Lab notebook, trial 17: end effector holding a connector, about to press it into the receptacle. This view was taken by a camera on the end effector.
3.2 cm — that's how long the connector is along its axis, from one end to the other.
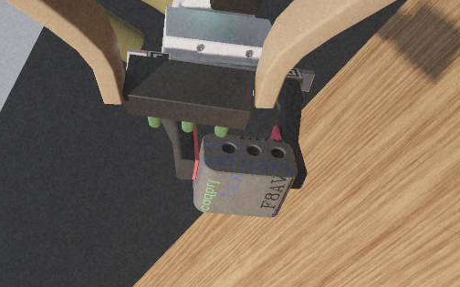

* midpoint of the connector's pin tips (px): (188, 126)
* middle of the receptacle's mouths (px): (253, 150)
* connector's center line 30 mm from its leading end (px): (189, 86)
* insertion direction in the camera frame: [-0.13, 0.62, 0.77]
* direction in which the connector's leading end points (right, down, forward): [0.00, 0.18, 0.98]
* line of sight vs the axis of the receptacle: 50°
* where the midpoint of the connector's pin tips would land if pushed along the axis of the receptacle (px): (176, 191)

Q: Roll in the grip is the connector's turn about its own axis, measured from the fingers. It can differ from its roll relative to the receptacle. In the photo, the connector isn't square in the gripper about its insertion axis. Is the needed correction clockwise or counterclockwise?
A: Counterclockwise

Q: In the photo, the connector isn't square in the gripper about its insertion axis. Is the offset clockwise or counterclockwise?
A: Clockwise

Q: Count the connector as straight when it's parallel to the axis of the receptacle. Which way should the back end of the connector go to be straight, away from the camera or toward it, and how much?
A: Away from the camera, 29 degrees.

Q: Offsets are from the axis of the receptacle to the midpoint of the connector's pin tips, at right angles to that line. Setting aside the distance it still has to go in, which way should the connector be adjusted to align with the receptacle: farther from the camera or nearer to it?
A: Farther

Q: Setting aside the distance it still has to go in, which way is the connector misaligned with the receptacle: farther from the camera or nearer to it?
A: Nearer

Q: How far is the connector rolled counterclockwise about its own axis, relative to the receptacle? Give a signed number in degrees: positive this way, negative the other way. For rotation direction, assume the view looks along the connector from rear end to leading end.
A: -7
